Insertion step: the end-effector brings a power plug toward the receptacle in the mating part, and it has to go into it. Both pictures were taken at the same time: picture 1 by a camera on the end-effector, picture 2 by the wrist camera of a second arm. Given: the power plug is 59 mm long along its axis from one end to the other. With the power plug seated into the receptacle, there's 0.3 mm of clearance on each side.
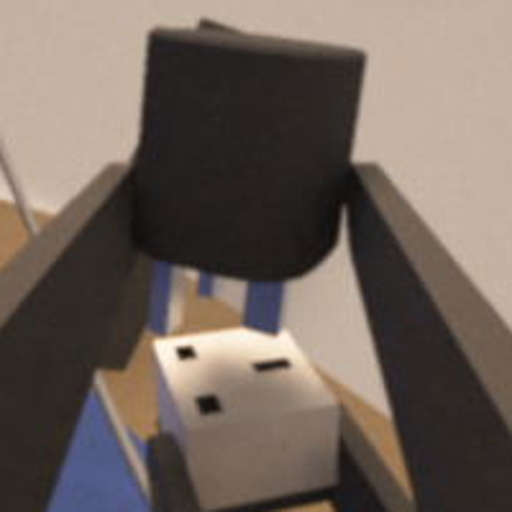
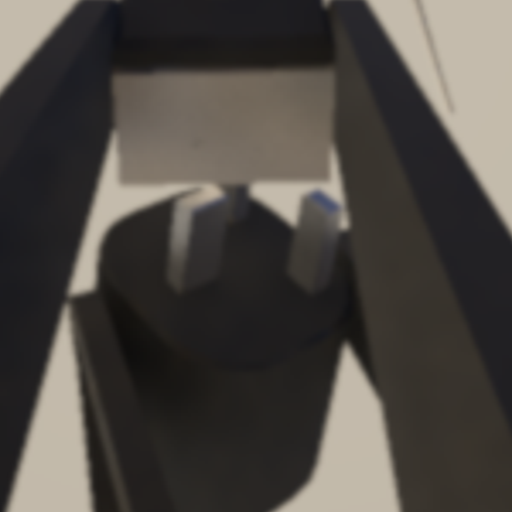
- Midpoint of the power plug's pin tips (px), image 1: [229, 322]
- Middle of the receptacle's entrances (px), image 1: [239, 370]
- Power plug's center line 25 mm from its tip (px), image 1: [242, 208]
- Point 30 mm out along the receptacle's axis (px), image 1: [239, 239]
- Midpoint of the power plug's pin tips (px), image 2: [238, 182]
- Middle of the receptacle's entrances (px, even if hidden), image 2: [222, 116]
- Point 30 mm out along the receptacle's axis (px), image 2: [223, 260]
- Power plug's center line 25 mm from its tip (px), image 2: [221, 296]
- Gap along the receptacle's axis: 12 mm
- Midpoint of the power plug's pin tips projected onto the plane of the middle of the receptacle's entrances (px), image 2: [238, 120]
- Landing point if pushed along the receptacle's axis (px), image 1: [229, 374]

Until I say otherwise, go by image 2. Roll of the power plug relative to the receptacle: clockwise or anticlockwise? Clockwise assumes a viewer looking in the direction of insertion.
Clockwise

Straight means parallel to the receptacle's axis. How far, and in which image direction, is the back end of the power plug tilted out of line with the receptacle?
7° to the left

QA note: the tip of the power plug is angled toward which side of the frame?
Right

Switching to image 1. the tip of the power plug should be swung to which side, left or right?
right
